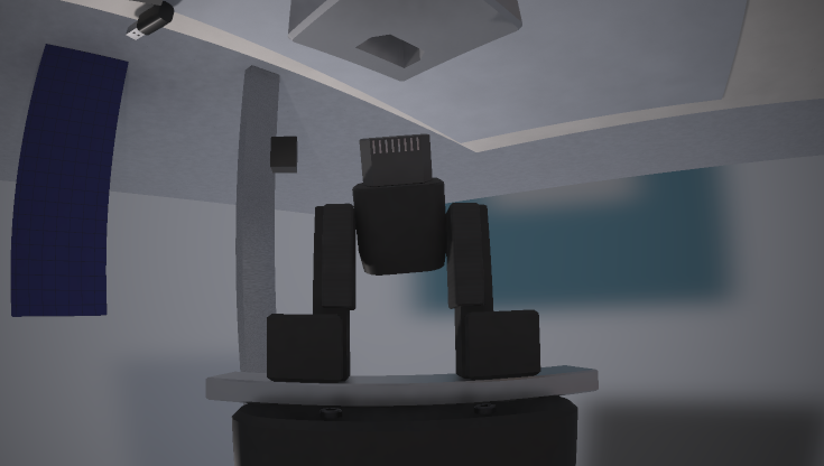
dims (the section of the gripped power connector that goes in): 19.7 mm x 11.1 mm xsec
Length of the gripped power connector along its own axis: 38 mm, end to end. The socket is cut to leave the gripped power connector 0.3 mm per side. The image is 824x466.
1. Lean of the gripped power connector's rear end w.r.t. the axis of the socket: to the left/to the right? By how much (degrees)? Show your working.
Leading end at [394, 136]
30 mm back along its center line: [402, 238]
If it were straight, that would be at [398, 243]
The difference has a component of 4.1 px to the right
At about 3.55 px/mm, that's 4.1 / 3.55 = 1.2 mm
Its rear end leans asin(1.2 / 30) = 2° that way, so its leading end points to the left
Answer: 2° right
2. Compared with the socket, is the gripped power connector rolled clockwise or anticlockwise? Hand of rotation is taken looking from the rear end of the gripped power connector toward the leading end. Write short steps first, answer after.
Across its leading end, its midline runs from [359, 139] to [429, 134]
Matched to the socket, that would run from [367, 139] to [417, 134]
So it's rolled about 42° anticlockwise
Answer: Anticlockwise
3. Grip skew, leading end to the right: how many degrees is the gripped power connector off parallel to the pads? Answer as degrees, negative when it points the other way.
-4
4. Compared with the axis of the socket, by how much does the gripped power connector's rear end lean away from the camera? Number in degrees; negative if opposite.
22
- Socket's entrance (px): [394, 50]
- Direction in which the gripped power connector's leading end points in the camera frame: [-0.08, -0.95, -0.29]
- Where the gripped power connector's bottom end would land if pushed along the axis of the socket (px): [391, 52]
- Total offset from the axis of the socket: 1.4 mm
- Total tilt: 22°
